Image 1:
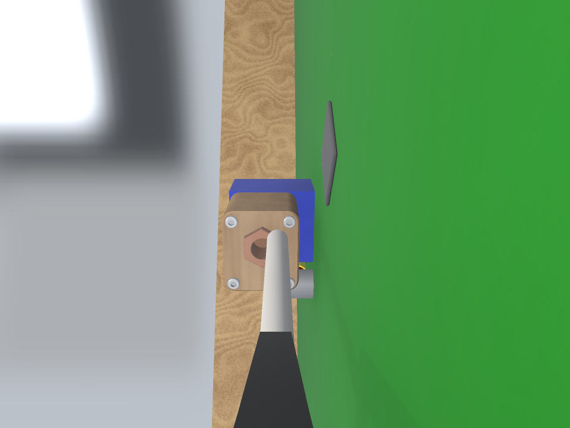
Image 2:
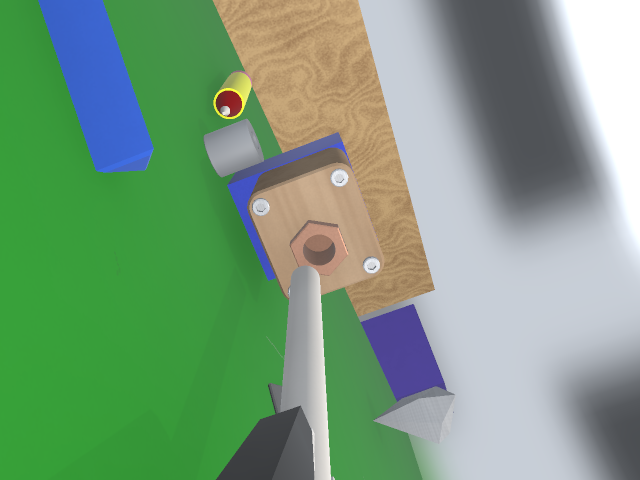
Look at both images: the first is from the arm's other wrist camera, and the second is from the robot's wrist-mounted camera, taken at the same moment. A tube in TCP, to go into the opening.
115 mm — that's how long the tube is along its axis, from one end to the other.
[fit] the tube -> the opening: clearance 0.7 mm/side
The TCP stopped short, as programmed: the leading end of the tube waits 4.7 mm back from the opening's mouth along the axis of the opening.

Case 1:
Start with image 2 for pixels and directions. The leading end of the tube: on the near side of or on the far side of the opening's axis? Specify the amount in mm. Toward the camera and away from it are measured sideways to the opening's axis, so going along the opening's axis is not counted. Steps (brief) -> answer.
Image 2: tip at (305, 279), opening at (319, 250)
Image 1: tip at (277, 239), opening at (262, 249)
Let g be the gap along the axis, d the offset away from image 2's camera, and s the offset to the right in image 2
s ≈ -5.3 mm
In image 2 it looks 10.3 mm out along the axis: 0.31 g + 0.95 d + 0.04 s = 10.3
In image 1 it looks -5.7 mm out along the axis: 0.38 g - 0.9 d - 0.22 s = -5.7
Solving: g = 4.6 mm, d = 9.6 mm
Answer: 9.6 mm to the far side

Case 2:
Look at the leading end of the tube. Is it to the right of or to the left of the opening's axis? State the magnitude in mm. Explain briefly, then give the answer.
Tip at (305, 279), opening at (319, 250)
Gap along the axis ≈ 4.7 mm
Pushed straight in, it lands at (305, 274)
Its miss has a component of 14.2 px left
Scale that way ≈ 2.69 px/mm
Offset = 14.2 / 2.69 = 5.3 mm
Answer: 5.3 mm left
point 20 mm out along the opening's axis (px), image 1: (260, 264)
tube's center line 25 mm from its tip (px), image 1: (277, 258)
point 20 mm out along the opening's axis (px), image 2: (320, 268)
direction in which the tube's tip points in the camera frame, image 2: [-0.02, -0.30, 0.95]
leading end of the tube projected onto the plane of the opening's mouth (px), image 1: (277, 236)
